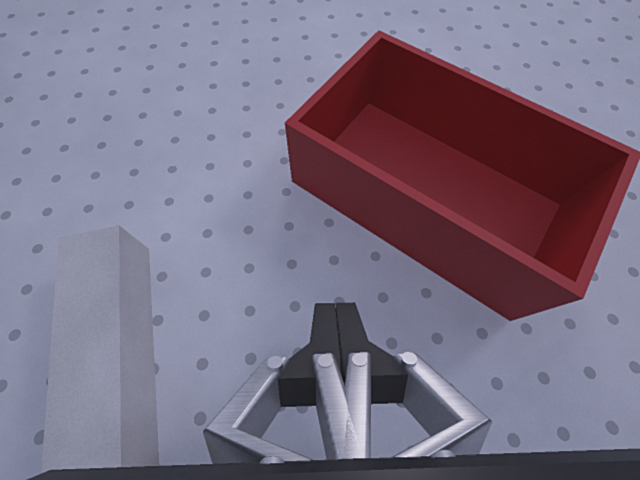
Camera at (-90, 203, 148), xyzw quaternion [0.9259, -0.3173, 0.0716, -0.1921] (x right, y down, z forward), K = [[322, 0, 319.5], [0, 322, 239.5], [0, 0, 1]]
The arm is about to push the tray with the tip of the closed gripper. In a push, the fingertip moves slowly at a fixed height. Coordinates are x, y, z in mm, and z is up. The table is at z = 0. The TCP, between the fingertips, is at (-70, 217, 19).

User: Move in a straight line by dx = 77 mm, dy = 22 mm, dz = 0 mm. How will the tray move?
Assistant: It slides along with almost no turn.
